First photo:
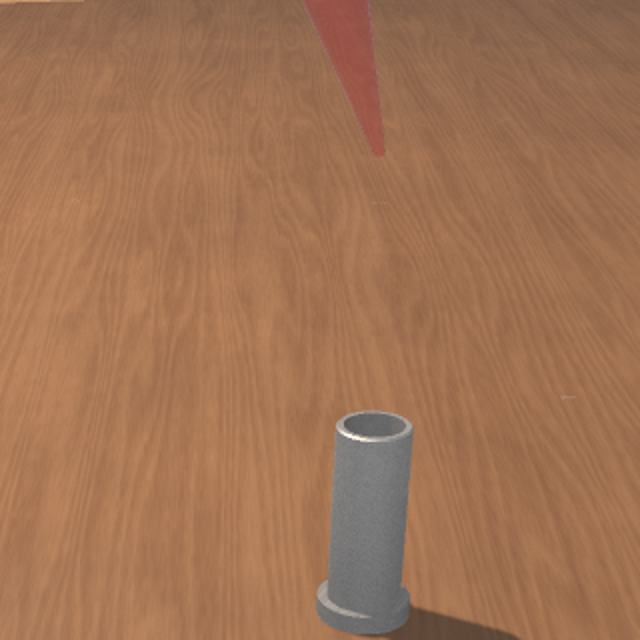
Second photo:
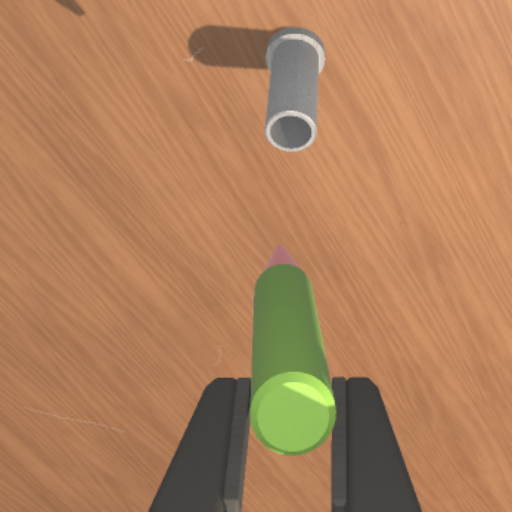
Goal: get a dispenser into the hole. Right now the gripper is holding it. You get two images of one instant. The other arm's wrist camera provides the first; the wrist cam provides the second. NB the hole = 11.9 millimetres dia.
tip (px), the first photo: [379, 153]
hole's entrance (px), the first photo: [374, 424]
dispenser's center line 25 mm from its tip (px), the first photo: [347, 38]
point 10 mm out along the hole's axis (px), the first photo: [377, 376]
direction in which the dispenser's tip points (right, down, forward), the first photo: [0.38, 0.52, 0.76]
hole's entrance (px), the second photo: [290, 132]
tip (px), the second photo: [279, 249]
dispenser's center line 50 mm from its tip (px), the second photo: [284, 310]
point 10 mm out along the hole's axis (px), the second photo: [289, 154]
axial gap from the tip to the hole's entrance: 53.8 mm
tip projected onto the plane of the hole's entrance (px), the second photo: [289, 111]
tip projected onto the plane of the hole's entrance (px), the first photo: [362, 439]
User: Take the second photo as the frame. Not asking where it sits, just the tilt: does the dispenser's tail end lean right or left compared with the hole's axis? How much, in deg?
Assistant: right, 2°
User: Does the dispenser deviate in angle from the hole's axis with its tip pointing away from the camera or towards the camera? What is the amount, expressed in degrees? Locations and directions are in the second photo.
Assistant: away, 33°
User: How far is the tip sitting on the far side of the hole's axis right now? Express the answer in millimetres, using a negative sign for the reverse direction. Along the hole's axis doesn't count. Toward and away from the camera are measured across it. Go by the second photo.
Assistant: -7.5
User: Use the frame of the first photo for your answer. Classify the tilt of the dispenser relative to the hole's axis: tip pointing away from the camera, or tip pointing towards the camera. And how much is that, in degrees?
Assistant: away, 30°
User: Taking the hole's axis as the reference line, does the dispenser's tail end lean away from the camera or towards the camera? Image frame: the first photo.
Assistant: towards
